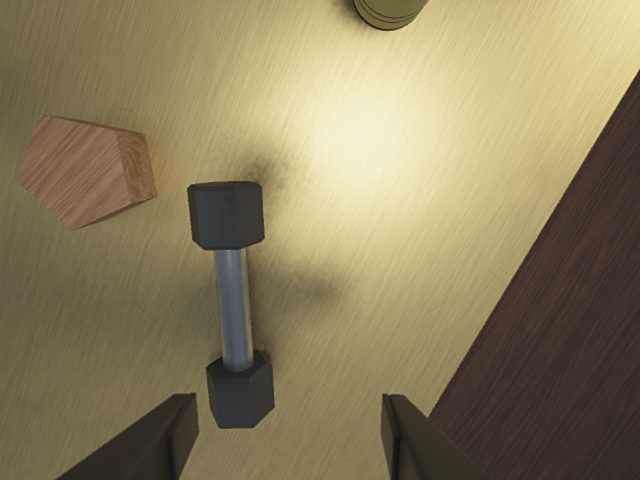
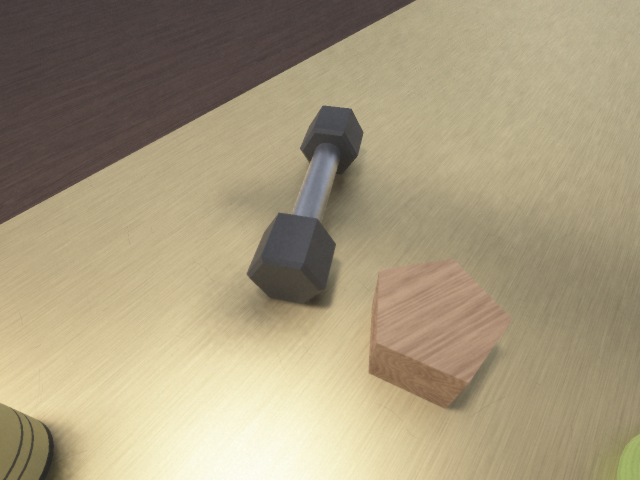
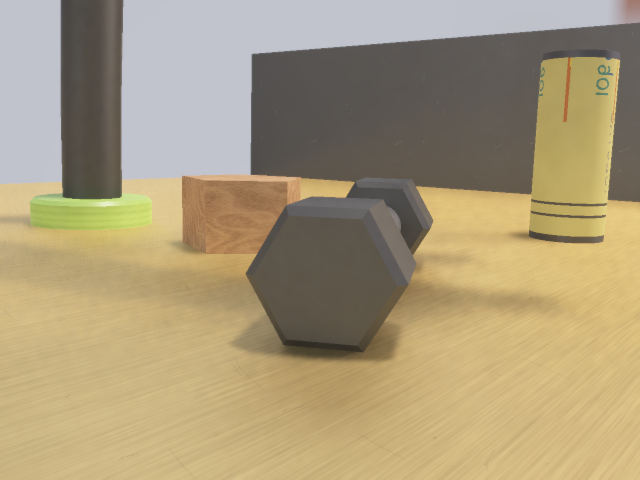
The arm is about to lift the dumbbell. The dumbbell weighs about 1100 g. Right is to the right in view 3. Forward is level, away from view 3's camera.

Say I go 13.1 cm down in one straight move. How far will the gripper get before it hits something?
All the way
